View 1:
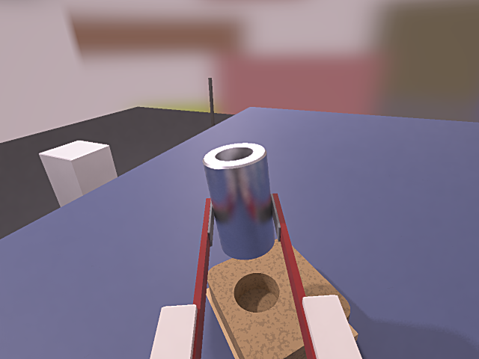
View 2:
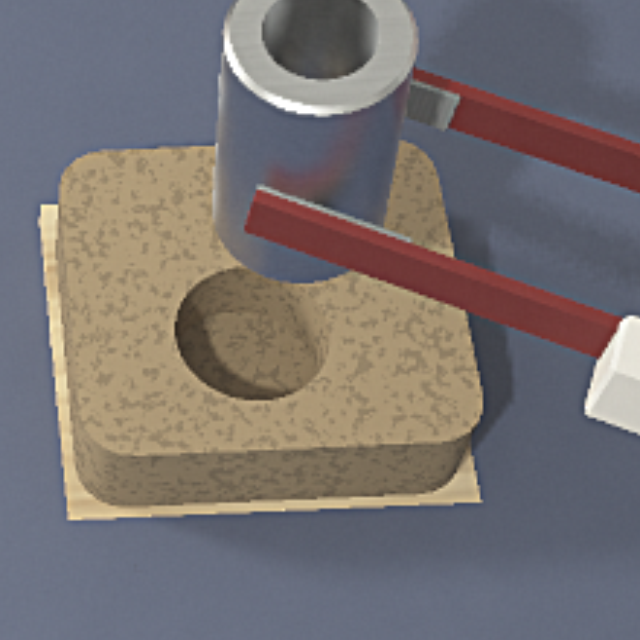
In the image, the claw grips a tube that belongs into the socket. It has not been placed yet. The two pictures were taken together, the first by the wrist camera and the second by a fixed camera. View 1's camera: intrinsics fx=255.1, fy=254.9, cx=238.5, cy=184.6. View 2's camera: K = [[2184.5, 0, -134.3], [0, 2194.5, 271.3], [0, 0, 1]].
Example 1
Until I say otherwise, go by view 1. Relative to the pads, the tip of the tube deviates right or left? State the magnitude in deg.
4° right
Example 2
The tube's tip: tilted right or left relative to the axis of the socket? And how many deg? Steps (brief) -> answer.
Tip at (247, 240)
50 mm back along its center line: (237, 171)
If it were straight, that would be at (240, 173)
The difference has a component of 3.2 px left
At about 1.77 px/mm, that's 3.2 / 1.77 = 1.8 mm
Its tail end leans asin(1.8 / 50) = 2° that way, so its tip points right
Answer: 2° right
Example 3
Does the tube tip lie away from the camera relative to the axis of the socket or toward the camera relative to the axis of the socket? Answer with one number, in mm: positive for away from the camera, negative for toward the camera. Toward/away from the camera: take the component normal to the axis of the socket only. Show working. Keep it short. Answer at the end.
View 1: tip at (247, 240), socket at (256, 291)
View 2: tip at (298, 210), socket at (252, 332)
Let g be the gap along the axis, d the offset away from view 1's camera, and s the offset to the right in view 1
s ≈ -2.4 mm
In view 1 it looks 31.3 mm out along the axis: 0.6 g + 0.8 d + 0.01 s = 31.3
In view 2 it looks 3.6 mm across the axis (right is positive): -0.99 d + 0.11 s = 3.6
Solving: g = 57.4 mm, d = -3.9 mm
Answer: -3.9
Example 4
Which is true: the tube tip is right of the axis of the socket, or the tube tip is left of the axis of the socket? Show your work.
Tip at (247, 240), socket at (256, 291)
Gap along the axis ≈ 57.4 mm
Pushed straight in, it lands at (253, 295)
Its miss has a component of 3.1 px left
Scale that way ≈ 1.28 px/mm
Offset = 3.1 / 1.28 = 2.4 mm
Answer: left
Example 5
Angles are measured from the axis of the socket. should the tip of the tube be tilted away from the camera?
yes
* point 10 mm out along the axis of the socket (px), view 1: (255, 282)
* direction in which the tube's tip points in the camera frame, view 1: [0.14, 0.88, 0.45]
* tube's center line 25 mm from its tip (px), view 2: (306, 142)
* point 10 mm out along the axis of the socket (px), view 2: (257, 310)
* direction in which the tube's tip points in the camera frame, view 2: [0.10, 0.51, 0.85]
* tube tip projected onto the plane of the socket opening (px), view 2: (265, 346)
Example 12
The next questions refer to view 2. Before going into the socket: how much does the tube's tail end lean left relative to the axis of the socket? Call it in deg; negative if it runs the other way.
3
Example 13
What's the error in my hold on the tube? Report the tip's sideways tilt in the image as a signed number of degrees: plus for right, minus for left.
3°
